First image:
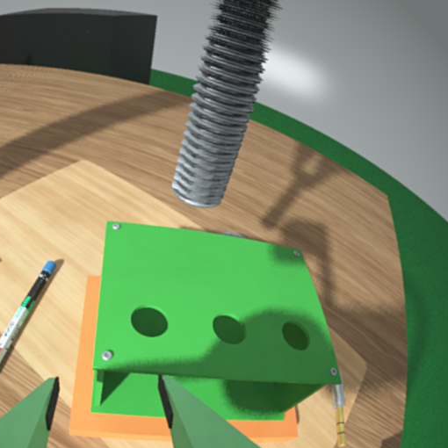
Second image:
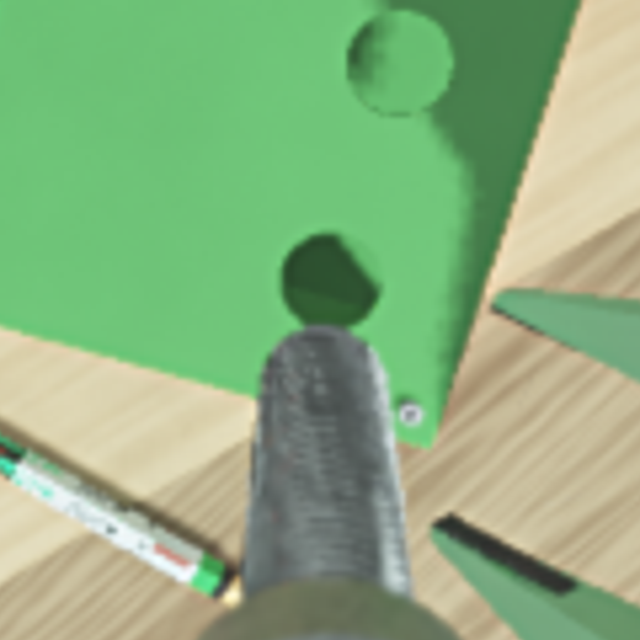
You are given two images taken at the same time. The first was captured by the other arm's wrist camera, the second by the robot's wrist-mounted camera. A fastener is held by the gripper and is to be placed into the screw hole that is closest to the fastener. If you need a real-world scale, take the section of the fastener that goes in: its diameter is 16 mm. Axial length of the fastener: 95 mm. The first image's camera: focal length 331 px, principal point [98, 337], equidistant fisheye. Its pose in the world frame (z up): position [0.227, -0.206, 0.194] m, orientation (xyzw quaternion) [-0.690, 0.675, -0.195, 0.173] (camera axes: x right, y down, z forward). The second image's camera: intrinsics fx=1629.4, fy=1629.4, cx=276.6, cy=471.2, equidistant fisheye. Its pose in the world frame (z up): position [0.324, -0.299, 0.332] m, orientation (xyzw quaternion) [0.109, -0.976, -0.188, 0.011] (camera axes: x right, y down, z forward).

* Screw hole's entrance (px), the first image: [150, 320]
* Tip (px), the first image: [196, 193]
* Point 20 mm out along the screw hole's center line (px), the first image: [158, 292]
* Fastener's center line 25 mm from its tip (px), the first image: [218, 118]
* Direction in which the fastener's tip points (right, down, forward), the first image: [-0.04, 0.50, 0.86]
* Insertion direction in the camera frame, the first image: [-0.04, 0.50, 0.86]
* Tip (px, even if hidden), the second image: [322, 382]
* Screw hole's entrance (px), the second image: [331, 282]
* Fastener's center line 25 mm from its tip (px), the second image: [323, 453]
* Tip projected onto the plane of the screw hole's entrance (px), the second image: [319, 254]
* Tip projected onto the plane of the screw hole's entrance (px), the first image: [158, 315]
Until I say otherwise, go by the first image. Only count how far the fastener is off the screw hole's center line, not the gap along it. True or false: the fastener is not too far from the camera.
False
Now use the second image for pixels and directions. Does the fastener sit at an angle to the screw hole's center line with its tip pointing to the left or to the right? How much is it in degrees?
0°
